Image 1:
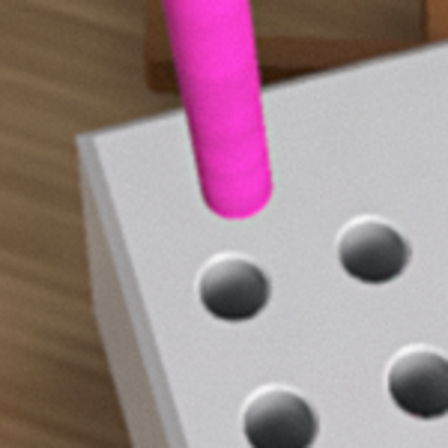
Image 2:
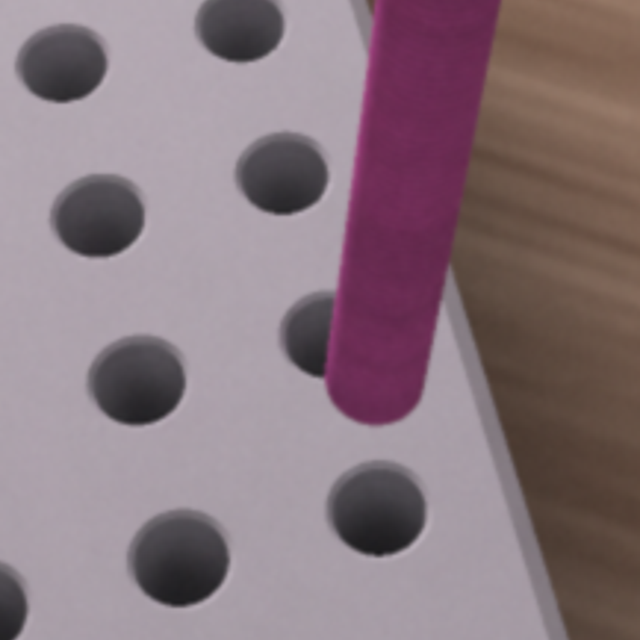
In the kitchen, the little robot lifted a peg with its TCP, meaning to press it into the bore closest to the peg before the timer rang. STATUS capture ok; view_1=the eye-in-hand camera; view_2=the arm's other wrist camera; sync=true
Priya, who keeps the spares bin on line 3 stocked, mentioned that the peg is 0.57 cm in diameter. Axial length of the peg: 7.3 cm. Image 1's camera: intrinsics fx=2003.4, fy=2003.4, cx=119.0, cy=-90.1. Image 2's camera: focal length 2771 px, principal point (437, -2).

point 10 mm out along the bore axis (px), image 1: (234, 233)
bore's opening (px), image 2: (379, 509)
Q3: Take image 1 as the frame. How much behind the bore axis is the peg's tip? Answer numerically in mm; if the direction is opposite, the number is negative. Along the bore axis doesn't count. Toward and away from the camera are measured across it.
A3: 0.1
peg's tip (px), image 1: (236, 187)
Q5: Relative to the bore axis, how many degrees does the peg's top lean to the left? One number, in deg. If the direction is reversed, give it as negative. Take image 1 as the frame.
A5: 5
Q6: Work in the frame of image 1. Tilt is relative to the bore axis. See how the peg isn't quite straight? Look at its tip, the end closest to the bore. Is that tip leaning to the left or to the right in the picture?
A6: Right
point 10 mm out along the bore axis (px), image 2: (377, 439)
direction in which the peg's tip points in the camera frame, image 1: [0.12, 0.58, 0.81]
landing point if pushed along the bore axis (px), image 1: (234, 286)
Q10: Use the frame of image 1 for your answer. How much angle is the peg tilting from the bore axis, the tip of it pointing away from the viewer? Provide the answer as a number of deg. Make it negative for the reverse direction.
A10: 1
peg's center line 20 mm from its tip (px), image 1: (214, 55)
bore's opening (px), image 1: (233, 287)
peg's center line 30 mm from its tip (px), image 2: (423, 91)
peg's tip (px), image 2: (374, 380)
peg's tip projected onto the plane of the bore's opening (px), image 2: (378, 510)
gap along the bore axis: 17.8 mm
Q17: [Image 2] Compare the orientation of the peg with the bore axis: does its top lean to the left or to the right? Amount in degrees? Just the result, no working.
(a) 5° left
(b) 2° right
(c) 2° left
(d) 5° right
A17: d
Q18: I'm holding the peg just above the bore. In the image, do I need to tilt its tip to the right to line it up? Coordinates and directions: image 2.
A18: Yes
